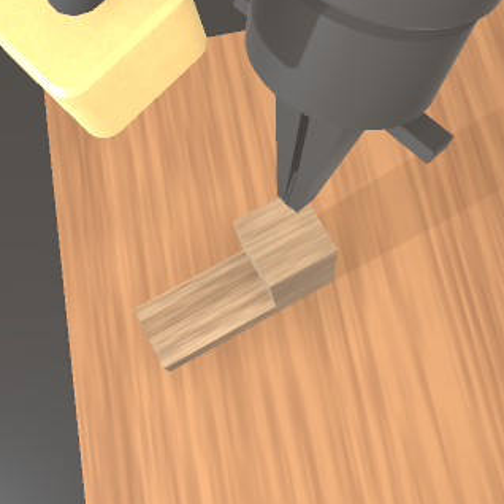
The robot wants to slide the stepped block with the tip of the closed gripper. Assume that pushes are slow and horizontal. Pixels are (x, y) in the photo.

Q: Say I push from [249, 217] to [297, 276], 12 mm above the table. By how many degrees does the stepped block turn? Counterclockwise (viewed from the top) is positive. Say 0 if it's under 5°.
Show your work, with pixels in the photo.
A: In the photo, it goes mostly down.
The center of mass is at [260, 273]. Projected to the push's height, it's at [262, 278].
The push's line passes right of the center of mass.
Pushing down, right of the center of mass, turns it clockwise.
Answer: -36
